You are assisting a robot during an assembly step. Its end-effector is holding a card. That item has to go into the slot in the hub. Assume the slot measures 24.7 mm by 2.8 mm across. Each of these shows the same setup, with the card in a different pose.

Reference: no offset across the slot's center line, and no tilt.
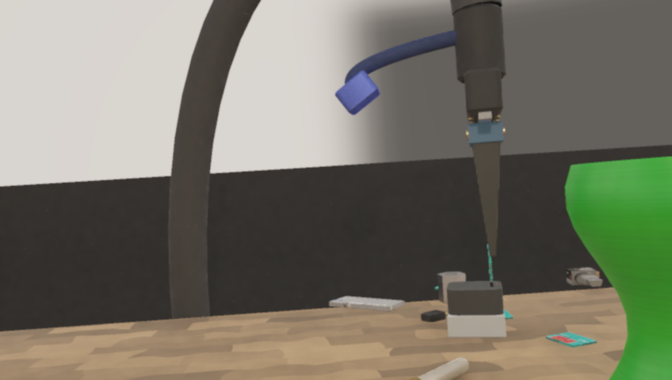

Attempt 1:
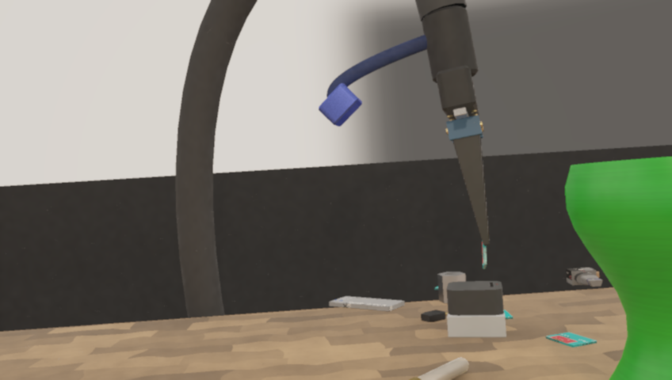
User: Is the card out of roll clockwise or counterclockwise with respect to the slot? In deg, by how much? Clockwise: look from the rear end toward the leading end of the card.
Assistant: Counterclockwise, 4 degrees
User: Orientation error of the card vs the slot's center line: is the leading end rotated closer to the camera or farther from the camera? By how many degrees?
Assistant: Closer, 19 degrees
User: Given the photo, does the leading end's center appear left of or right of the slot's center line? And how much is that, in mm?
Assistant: Left, 5.0 mm
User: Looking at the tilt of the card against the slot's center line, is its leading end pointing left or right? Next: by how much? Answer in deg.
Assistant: Left, 1 degree
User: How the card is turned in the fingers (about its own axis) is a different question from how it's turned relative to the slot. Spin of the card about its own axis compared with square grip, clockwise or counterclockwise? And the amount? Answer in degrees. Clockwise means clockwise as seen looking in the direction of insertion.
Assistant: Counterclockwise, 5 degrees
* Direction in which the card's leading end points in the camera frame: [-0.04, 0.95, -0.31]

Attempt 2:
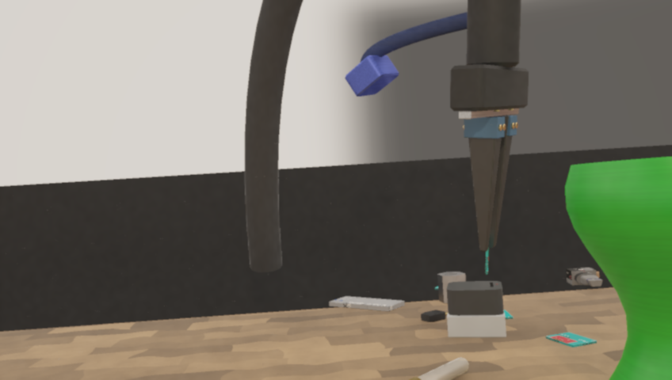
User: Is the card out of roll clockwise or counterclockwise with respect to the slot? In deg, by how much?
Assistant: Clockwise, 2 degrees
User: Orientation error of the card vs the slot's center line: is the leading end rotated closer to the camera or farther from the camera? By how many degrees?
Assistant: Farther, 8 degrees
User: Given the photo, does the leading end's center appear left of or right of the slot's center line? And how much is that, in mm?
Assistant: Left, 3.4 mm
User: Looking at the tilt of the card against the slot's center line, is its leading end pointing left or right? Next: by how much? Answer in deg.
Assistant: Left, 5 degrees
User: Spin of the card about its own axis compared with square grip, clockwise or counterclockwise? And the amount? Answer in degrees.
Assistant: Counterclockwise, 20 degrees
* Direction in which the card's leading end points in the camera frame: [0.02, 0.99, 0.16]

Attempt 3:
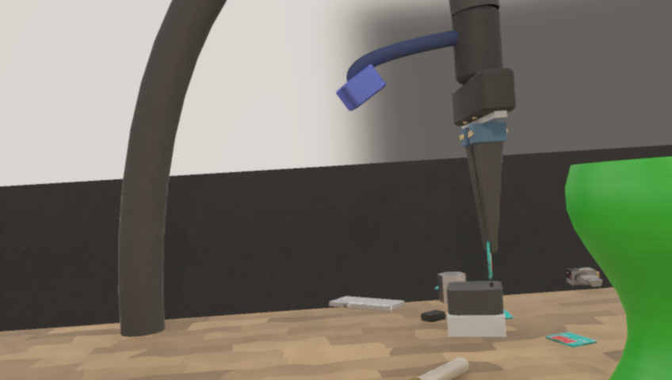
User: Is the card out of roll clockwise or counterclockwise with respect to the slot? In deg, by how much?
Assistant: Clockwise, 3 degrees
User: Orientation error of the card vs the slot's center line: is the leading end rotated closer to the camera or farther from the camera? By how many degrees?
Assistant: 0 degrees
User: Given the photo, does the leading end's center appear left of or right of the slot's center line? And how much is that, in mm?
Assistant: Left, 0.3 mm
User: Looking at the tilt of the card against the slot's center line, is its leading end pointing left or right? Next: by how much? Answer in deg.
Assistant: 0 degrees
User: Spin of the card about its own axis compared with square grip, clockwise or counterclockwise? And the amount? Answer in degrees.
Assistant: Clockwise, 18 degrees
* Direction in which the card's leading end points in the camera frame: [0.06, 1.00, 0.00]

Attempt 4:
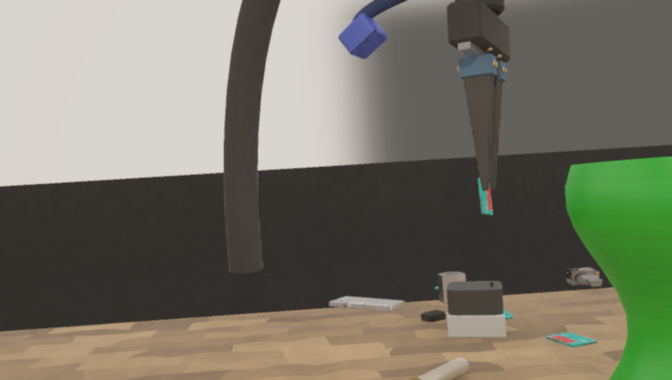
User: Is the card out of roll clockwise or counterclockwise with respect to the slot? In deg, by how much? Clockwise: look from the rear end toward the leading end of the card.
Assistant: Clockwise, 20 degrees
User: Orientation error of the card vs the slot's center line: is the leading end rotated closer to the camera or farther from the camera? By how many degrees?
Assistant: Closer, 8 degrees
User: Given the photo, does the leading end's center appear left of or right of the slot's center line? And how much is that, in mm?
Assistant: Right, 0.2 mm
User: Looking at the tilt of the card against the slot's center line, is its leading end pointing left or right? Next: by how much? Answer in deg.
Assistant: Right, 2 degrees
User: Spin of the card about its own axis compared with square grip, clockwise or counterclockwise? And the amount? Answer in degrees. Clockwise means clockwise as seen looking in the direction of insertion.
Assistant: Clockwise, 4 degrees
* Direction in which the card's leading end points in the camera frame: [0.07, 0.99, -0.14]

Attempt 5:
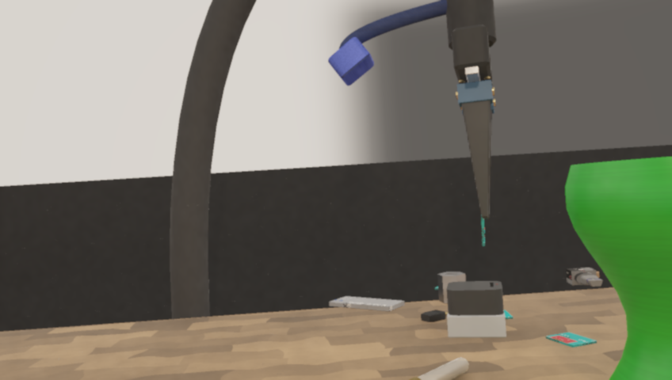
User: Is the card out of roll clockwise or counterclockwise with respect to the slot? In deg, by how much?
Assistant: Clockwise, 1 degree
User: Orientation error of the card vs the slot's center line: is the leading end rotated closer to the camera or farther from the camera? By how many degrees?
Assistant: Farther, 10 degrees
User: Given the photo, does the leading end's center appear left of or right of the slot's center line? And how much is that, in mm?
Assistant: Left, 4.6 mm
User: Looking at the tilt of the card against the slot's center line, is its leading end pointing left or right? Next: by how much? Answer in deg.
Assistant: Left, 1 degree
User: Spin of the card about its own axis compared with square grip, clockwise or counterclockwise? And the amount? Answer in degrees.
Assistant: Counterclockwise, 2 degrees
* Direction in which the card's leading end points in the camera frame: [0.08, 0.98, 0.17]

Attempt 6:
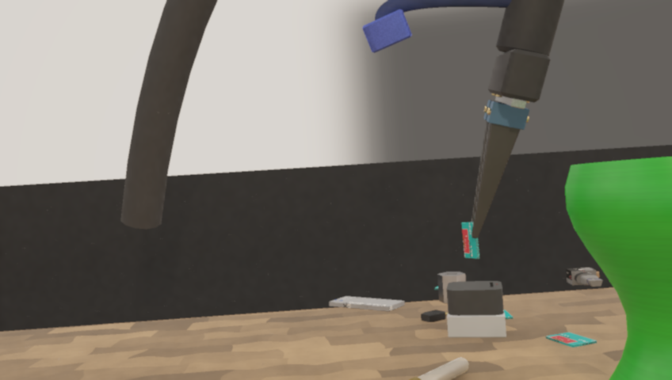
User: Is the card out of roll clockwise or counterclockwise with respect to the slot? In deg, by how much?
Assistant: Counterclockwise, 29 degrees
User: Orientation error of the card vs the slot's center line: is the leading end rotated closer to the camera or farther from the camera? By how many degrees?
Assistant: Closer, 3 degrees
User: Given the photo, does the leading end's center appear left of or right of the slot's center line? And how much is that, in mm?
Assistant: Left, 15.5 mm
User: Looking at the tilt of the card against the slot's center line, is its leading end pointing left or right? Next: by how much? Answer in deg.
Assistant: Right, 1 degree
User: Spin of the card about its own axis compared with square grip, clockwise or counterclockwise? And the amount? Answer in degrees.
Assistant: Counterclockwise, 25 degrees
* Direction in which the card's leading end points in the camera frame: [0.08, 1.00, -0.05]

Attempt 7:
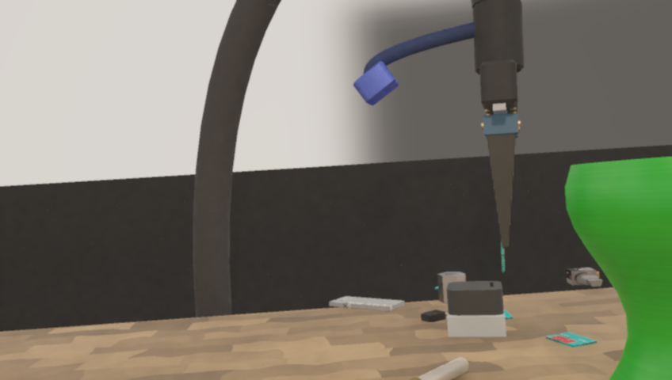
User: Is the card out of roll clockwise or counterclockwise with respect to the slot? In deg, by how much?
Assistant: Clockwise, 4 degrees
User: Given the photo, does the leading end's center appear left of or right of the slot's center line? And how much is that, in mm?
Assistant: Right, 11.2 mm
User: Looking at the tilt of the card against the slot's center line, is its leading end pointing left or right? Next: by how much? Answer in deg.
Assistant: Left, 2 degrees
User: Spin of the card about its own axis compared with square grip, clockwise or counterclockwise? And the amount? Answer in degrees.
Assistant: 0 degrees
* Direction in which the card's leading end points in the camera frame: [0.04, 1.00, 0.01]
